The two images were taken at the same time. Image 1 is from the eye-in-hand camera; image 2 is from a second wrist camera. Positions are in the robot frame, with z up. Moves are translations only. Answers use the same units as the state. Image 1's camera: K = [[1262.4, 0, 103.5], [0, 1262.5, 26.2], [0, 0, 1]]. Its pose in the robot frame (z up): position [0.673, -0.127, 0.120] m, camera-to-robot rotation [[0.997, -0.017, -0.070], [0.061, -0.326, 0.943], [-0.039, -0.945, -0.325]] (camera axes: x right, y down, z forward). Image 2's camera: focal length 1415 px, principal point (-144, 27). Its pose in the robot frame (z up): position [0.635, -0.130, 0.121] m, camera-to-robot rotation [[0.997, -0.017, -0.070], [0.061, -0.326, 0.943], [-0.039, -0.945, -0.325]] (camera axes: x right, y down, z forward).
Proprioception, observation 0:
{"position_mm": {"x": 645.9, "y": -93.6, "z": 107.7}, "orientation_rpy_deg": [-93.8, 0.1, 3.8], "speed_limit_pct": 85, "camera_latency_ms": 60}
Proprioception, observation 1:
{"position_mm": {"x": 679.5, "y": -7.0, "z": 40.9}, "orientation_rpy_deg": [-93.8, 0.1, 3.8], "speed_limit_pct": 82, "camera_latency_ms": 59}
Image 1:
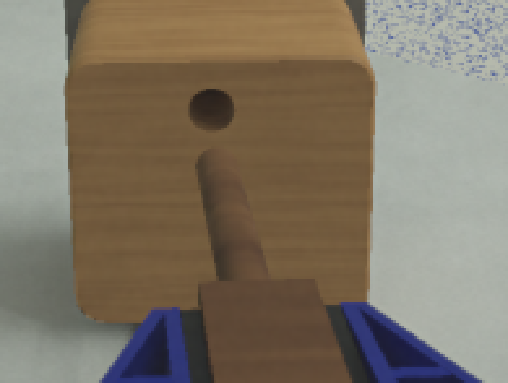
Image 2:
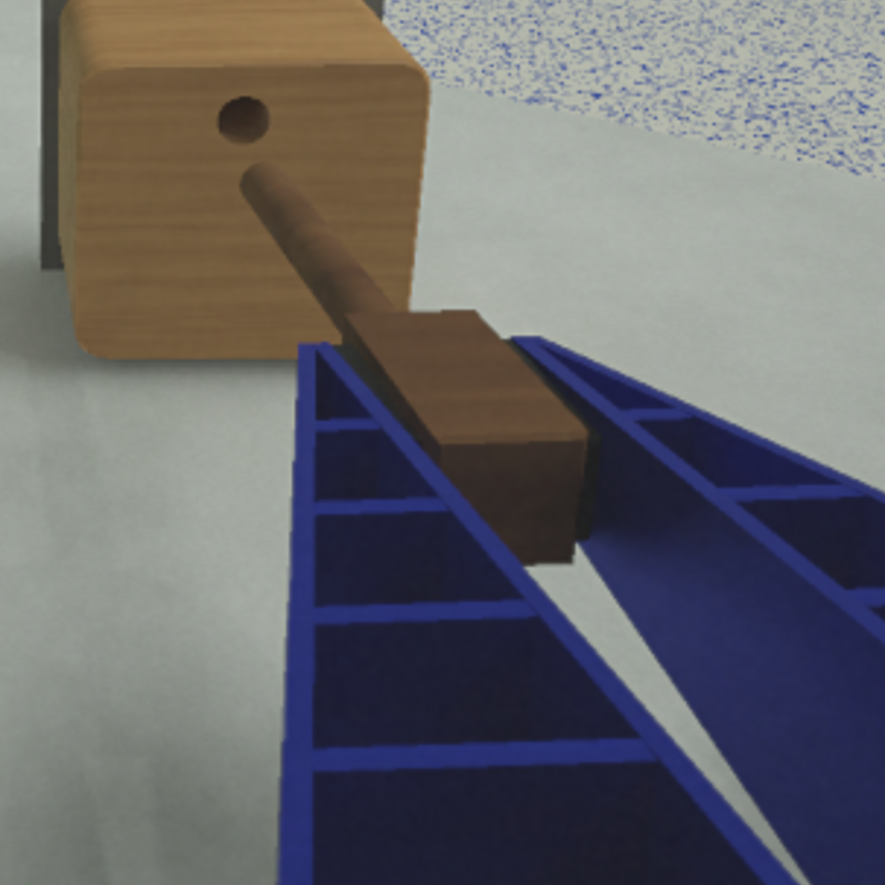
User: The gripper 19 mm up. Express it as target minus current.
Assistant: {"x": 0.0, "y": 0.0, "z": 19.0}

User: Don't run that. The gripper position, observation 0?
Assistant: {"x": 645.9, "y": -93.6, "z": 107.7}
